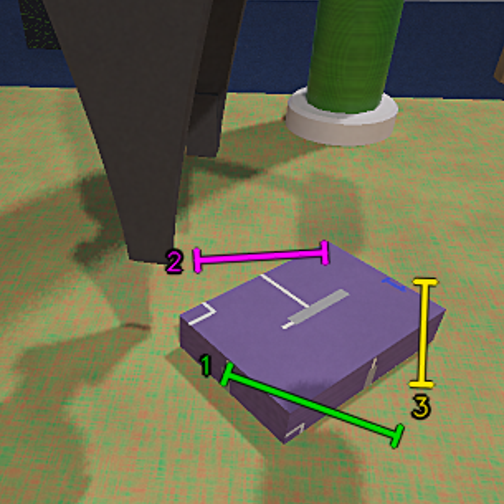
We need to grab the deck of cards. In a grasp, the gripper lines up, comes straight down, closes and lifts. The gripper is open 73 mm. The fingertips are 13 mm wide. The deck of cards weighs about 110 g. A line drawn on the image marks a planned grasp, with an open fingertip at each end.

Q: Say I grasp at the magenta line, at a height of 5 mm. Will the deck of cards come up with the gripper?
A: No.
